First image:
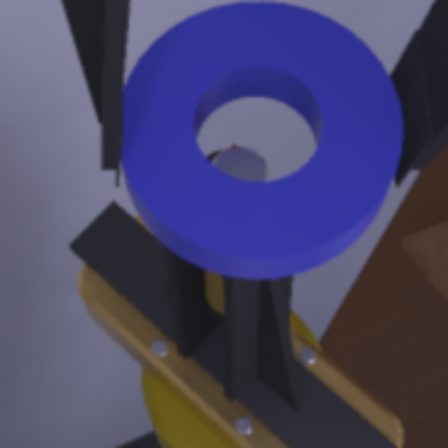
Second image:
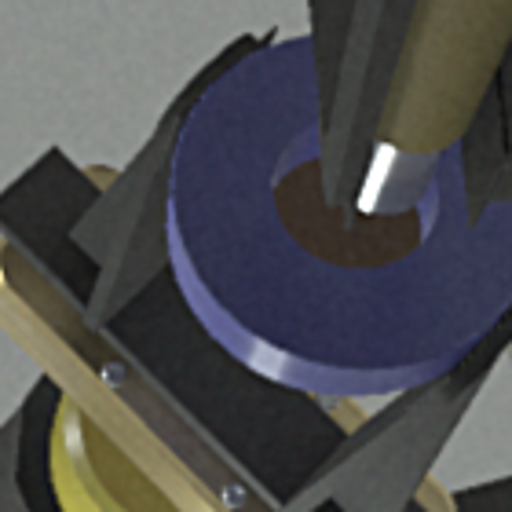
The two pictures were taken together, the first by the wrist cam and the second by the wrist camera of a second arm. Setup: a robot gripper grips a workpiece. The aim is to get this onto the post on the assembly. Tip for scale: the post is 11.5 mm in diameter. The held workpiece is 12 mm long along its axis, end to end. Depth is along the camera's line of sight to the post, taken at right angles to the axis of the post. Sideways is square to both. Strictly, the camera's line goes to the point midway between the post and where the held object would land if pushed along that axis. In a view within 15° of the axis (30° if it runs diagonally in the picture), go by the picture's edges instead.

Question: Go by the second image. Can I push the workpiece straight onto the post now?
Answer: Yes. It's lined up and straight, so guide it straight on.
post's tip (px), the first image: [238, 172]
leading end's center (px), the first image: [255, 150]
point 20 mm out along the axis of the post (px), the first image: [241, 127]
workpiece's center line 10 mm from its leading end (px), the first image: [257, 127]
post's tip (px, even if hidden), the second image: [383, 174]
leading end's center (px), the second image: [355, 191]
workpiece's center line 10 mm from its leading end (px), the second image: [345, 220]
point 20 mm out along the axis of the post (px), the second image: [360, 233]
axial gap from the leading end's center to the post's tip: 9.9 mm
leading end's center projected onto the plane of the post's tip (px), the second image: [366, 160]
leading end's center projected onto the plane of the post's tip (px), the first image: [253, 172]
